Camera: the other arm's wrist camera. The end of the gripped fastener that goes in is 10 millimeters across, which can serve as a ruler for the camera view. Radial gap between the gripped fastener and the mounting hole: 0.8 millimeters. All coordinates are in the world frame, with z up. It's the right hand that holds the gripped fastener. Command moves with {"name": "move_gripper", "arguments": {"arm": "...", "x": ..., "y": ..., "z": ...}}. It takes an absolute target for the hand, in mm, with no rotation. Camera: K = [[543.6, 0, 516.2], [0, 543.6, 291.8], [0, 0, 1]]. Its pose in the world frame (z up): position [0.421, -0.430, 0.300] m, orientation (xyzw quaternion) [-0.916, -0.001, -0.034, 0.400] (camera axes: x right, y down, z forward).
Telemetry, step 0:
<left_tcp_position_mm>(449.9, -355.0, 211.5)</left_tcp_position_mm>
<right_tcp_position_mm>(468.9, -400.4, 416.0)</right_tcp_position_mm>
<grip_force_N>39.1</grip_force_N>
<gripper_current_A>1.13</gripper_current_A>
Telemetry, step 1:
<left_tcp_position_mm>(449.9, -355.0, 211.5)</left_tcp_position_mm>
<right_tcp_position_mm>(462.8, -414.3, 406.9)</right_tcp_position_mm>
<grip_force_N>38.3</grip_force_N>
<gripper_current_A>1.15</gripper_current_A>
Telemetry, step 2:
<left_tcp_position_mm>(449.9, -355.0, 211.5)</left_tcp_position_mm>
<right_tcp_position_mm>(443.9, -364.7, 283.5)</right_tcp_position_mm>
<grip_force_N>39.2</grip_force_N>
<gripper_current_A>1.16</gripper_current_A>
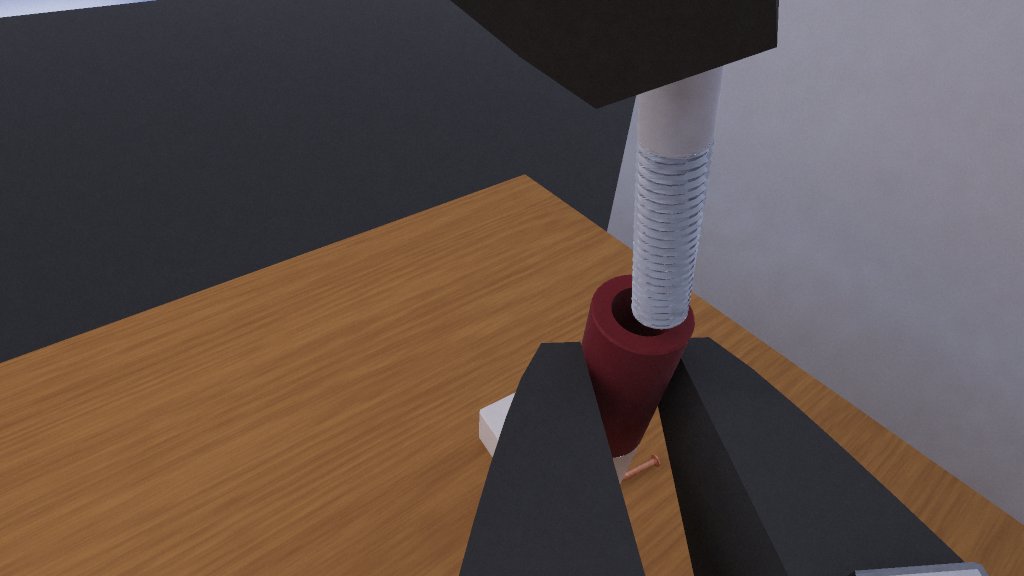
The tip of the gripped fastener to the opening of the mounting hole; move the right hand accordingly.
{"name": "move_gripper", "arguments": {"arm": "right", "x": 441.8, "y": -362.8, "z": 281.1}}

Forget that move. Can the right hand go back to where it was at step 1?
{"name": "move_gripper", "arguments": {"arm": "right", "x": 462.8, "y": -414.3, "z": 406.9}}
